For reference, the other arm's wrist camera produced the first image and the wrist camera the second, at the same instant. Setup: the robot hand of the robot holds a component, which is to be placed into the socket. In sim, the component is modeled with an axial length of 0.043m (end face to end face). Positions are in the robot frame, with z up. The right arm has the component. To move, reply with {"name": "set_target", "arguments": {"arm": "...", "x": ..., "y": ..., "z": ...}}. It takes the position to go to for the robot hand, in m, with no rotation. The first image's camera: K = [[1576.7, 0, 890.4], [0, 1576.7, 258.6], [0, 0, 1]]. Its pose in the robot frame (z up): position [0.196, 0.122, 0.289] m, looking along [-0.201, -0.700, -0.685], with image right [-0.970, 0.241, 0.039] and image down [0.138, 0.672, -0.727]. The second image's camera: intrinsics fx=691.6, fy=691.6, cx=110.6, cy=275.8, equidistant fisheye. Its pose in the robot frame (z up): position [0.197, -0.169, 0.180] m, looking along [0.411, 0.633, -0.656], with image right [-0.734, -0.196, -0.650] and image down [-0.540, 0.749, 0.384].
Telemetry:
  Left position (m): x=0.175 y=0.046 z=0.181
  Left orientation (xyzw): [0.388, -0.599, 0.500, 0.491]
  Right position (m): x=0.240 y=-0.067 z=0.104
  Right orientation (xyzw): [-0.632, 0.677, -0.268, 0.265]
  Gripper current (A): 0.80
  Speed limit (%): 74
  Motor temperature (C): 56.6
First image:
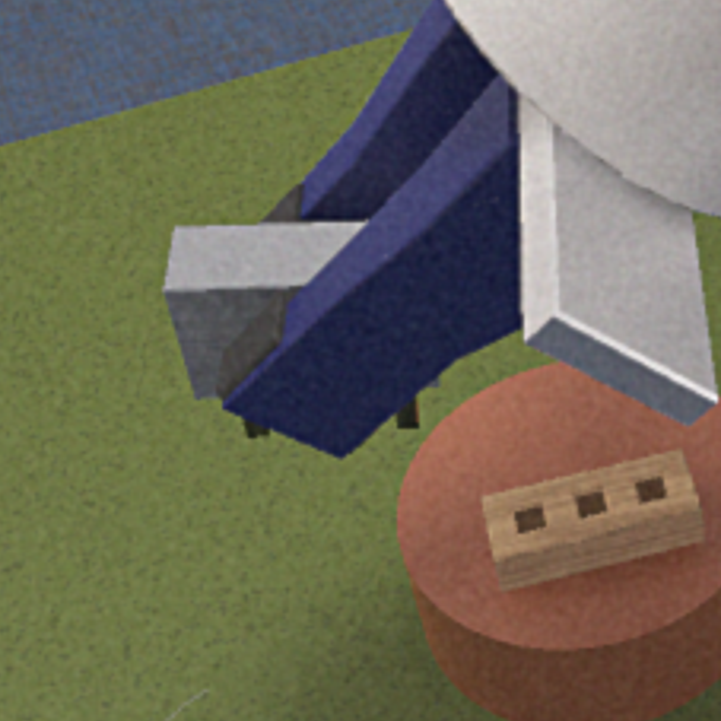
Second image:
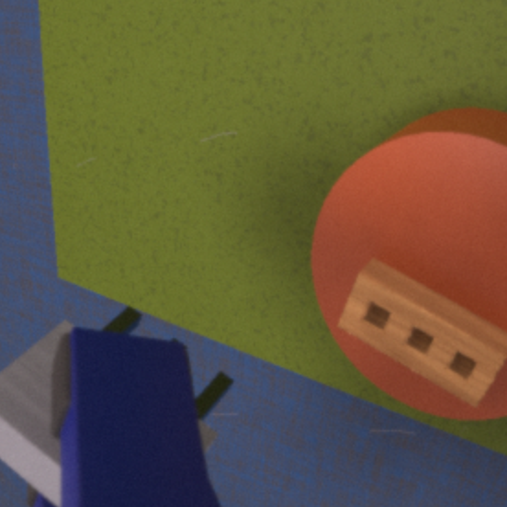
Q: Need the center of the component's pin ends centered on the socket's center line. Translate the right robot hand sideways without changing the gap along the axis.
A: {"name": "set_target", "arguments": {"arm": "right", "x": 0.200, "y": -0.074, "z": 0.104}}
